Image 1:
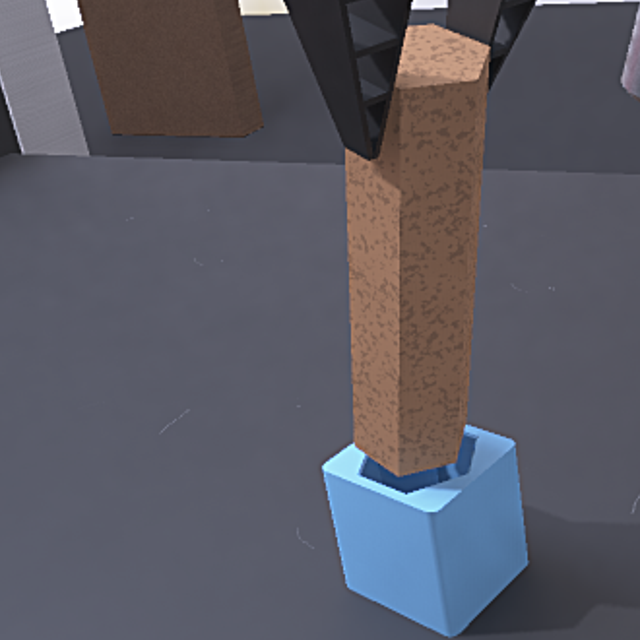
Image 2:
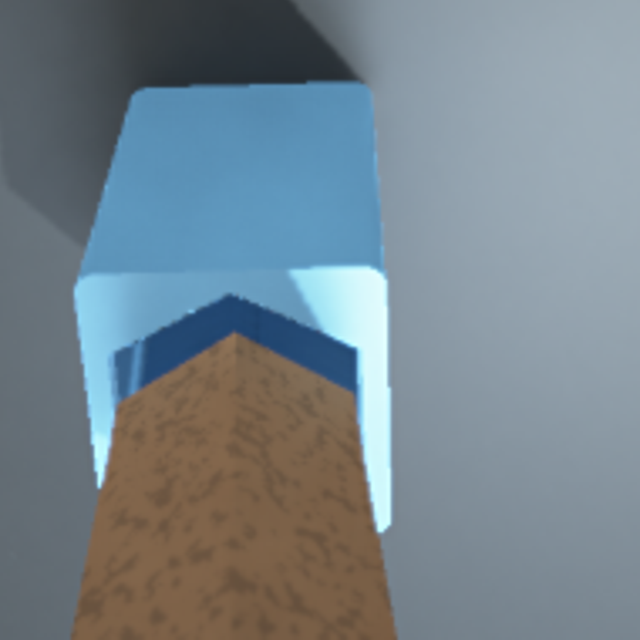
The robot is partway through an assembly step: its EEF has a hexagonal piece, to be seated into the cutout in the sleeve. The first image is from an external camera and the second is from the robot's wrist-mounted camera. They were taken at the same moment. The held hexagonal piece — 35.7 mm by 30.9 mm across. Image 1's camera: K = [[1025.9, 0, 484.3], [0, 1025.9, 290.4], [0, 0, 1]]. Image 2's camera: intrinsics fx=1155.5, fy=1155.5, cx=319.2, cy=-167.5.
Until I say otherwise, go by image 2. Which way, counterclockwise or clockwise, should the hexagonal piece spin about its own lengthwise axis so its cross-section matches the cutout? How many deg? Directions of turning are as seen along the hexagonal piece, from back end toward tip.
2 degrees counterclockwise

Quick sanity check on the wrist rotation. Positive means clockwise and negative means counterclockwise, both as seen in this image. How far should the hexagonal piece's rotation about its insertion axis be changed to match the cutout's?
-2°

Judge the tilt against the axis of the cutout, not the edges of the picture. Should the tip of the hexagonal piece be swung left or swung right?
It should be swung right.

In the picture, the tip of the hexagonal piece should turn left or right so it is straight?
right

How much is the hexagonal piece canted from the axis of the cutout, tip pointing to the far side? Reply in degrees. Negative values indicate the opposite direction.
16

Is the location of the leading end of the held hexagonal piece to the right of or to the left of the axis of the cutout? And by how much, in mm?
0.4 mm right
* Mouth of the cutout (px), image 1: (418, 455)
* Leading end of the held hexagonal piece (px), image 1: (411, 433)
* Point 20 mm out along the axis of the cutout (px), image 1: (409, 399)
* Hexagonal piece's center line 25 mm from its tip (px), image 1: (412, 372)
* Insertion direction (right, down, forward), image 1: [0.11, 0.90, 0.42]
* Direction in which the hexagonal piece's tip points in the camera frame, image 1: [-0.06, 0.79, 0.61]
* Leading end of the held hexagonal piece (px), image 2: (237, 464)
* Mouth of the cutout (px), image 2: (238, 410)
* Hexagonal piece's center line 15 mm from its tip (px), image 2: (236, 541)
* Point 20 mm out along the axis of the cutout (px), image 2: (227, 541)
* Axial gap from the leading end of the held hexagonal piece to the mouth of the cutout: 7.6 mm
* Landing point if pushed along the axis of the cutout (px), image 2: (241, 418)
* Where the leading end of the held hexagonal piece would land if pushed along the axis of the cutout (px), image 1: (414, 454)

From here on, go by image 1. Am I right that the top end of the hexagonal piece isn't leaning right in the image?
No

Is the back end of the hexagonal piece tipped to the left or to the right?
right
